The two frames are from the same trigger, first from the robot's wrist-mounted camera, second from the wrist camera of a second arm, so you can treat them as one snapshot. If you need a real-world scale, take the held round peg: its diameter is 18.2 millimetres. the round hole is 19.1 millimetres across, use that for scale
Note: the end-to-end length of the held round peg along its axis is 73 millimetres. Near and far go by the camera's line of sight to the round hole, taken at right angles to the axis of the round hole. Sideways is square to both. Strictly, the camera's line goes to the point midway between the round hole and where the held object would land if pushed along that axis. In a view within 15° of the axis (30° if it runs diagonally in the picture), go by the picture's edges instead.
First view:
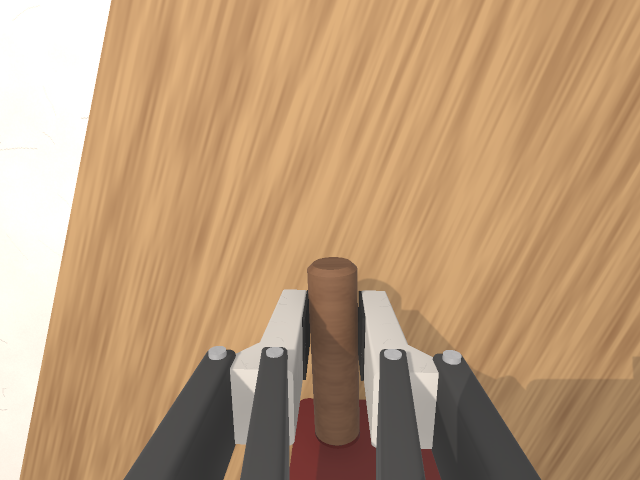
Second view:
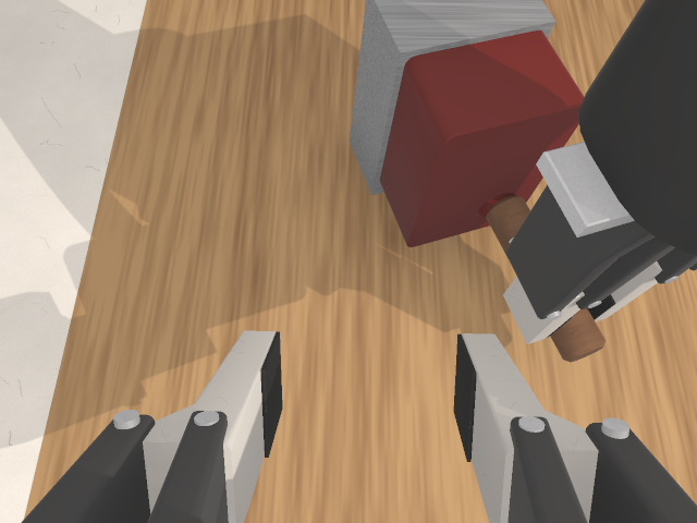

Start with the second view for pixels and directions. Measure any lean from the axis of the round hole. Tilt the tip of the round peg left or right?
Right
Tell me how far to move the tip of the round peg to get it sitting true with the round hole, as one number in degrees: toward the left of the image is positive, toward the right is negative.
-2°
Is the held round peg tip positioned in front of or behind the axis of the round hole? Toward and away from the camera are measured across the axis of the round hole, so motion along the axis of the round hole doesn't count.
in front
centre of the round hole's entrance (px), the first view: (337, 431)
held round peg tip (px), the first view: (337, 432)
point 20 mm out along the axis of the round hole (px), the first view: (338, 390)
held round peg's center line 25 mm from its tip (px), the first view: (335, 379)
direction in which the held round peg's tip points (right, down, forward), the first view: [0.04, 0.96, 0.27]
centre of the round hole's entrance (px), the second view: (497, 204)
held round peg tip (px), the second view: (502, 205)
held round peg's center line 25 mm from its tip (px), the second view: (529, 252)
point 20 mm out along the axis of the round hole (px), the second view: (516, 241)
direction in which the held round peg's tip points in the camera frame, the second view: [-0.36, -0.85, 0.38]
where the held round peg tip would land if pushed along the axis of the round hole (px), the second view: (500, 200)
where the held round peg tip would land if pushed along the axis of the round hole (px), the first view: (337, 438)
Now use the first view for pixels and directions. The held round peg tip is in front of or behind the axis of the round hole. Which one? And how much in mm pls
4.1 mm in front
